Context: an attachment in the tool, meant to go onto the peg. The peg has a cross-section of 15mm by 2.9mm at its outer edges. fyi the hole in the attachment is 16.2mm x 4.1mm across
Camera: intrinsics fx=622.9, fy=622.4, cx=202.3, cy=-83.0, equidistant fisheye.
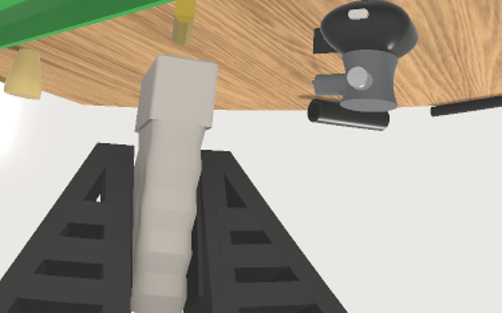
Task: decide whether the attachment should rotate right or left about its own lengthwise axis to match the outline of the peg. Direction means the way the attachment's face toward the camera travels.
Left

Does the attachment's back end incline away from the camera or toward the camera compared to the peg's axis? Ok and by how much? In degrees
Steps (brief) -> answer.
Leading end at [176, 71]
30 mm back along its center line: [152, 270]
If it were straight, that would be at [153, 270]
The difference has a component of 0.0 px toward the camera
At about 0.78 px/mm, that's 0.0 / 0.78 = 0.0 mm
Its back end leans asin(0.0 / 30) = 0° that way
Final answer: 0°

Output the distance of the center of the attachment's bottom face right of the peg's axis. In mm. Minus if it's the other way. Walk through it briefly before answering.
Leading end at [176, 71], peg at [181, 34]
Gap along the axis ≈ 6.0 mm
Pushed straight on, it lands at [181, 33]
Its miss has a component of 0.7 px left
Scale that way ≈ 6.55 px/mm
Offset = 0.7 / 6.55 = 0.1 mm
Final answer: -0.1

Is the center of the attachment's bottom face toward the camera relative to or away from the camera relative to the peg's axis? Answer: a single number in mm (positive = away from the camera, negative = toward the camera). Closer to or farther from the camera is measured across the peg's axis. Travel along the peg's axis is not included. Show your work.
Leading end at [176, 71], peg at [181, 34]
Gap along the axis ≈ 6.0 mm
Pushed straight on, it lands at [181, 33]
Its miss has a component of 0.7 px toward the camera
Scale that way ≈ 1.72 px/mm
Offset = 0.7 / 1.72 = 0.4 mm
Final answer: -0.4

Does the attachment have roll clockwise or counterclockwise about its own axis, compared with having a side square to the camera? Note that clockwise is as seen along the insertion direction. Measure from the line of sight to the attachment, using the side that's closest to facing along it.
Clockwise
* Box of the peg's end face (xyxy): [175, 21, 188, 45]
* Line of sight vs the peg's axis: 75°
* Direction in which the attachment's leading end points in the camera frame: [0.11, -0.89, 0.44]
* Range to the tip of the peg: 9.6 cm
